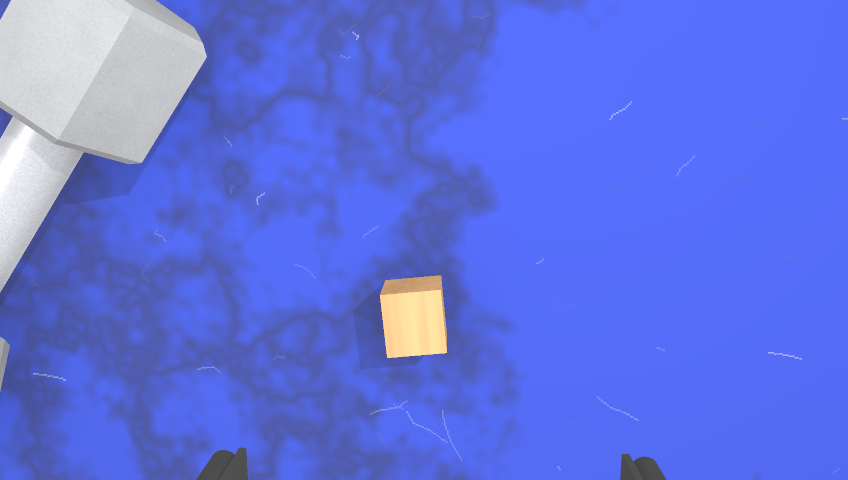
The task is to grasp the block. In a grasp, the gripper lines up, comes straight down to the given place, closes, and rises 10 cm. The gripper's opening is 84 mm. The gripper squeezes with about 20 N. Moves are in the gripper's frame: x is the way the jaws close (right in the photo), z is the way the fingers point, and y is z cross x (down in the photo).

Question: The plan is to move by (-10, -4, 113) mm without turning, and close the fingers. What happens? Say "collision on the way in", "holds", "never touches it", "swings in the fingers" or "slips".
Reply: holds

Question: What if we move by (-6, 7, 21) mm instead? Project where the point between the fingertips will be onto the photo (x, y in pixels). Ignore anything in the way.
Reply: (410, 452)

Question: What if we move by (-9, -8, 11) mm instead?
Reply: (395, 415)

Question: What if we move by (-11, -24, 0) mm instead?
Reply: (381, 369)

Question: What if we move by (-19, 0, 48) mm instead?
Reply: (370, 385)

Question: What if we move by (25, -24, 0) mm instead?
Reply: (548, 370)

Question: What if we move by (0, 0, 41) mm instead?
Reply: (435, 395)
